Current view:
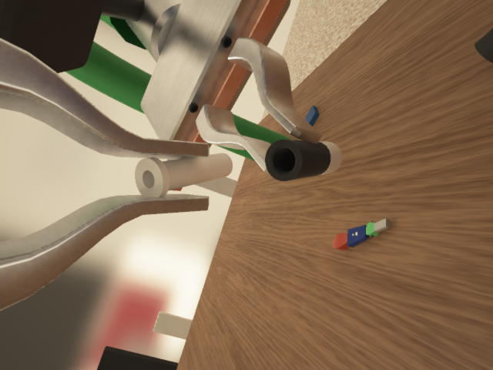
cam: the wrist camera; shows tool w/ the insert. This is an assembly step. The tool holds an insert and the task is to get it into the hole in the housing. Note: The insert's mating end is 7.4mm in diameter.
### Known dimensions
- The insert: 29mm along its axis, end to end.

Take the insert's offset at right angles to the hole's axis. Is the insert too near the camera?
No

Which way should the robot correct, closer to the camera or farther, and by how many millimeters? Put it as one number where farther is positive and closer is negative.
-9.8 mm

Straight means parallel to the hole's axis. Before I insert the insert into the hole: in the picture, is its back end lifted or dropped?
Dropped
